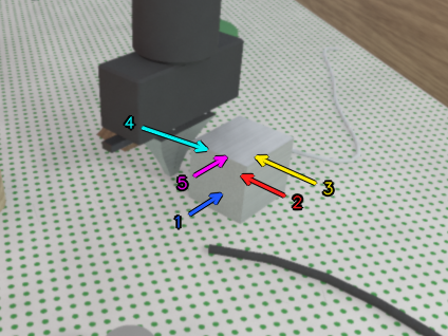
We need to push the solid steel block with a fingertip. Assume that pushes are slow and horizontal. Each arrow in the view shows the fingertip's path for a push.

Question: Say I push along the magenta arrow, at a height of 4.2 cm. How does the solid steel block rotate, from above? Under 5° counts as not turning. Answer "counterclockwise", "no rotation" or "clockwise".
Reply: no rotation

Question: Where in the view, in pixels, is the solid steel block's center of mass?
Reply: (240, 168)

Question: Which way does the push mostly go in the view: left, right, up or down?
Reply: right

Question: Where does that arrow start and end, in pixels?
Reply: From (195, 175) to (225, 157)
